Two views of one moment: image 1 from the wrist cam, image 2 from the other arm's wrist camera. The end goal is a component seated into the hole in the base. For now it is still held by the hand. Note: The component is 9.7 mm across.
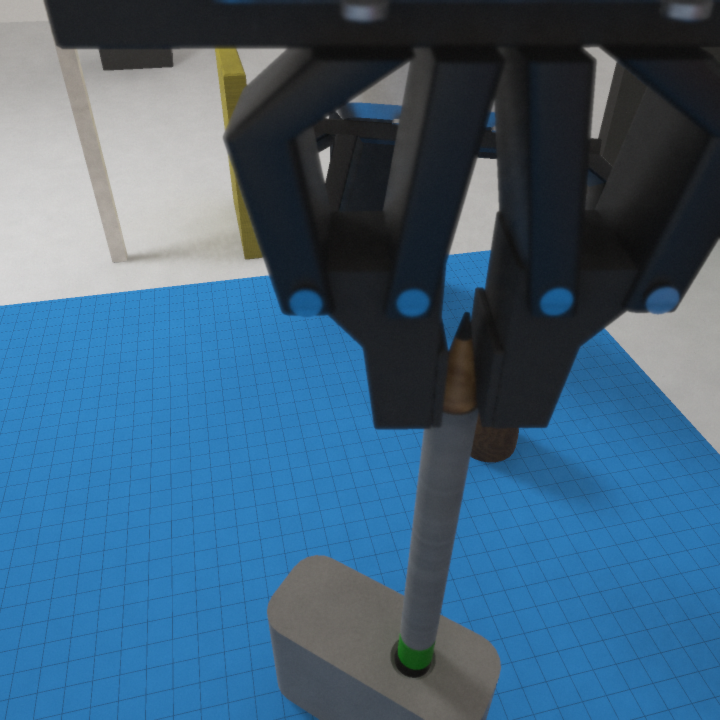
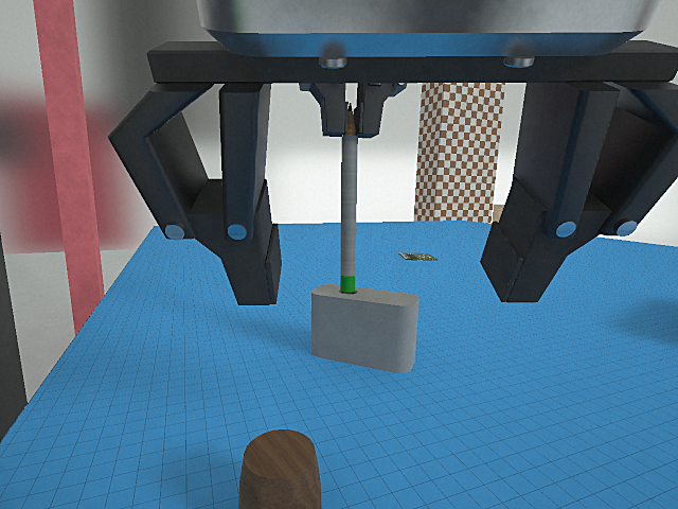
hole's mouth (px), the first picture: [412, 657]
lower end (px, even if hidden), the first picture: [415, 653]
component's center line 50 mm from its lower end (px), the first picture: [431, 544]
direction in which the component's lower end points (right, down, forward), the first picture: [-0.02, 0.78, 0.62]
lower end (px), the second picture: [347, 291]
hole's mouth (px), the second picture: [348, 291]
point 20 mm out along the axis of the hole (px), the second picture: [349, 261]
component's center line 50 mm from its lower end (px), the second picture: [348, 213]
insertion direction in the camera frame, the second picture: [-0.02, 0.98, 0.20]
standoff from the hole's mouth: 0.2 mm
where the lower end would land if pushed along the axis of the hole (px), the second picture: [347, 291]
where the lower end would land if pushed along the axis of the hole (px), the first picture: [414, 654]

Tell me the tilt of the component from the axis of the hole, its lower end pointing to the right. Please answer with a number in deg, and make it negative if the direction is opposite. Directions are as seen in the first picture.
-1

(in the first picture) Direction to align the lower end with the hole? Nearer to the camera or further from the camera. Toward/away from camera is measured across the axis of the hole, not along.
nearer

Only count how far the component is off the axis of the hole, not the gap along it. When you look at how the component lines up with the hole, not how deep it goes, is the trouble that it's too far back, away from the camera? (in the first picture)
Yes

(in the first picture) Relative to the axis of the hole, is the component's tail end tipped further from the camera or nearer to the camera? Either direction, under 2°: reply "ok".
ok

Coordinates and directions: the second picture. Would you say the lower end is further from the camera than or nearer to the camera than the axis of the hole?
nearer
